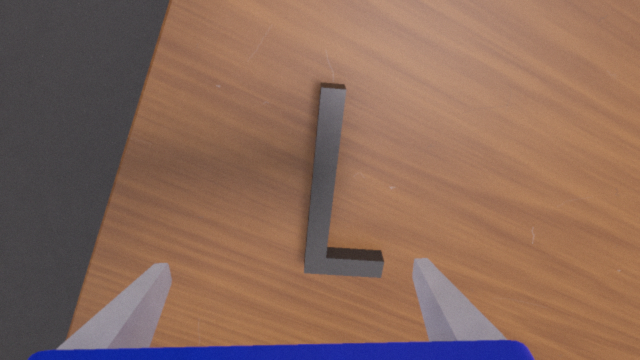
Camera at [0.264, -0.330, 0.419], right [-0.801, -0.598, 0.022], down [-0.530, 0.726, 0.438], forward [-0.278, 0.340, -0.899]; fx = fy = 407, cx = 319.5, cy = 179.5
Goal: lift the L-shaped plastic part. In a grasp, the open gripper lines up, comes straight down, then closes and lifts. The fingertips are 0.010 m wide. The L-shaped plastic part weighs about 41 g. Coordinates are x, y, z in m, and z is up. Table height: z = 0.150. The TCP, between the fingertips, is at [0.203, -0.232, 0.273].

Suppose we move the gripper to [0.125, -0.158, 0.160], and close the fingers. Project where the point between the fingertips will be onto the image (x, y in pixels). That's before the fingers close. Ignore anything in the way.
[324, 284]

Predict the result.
The fingers miss it, and close on air.
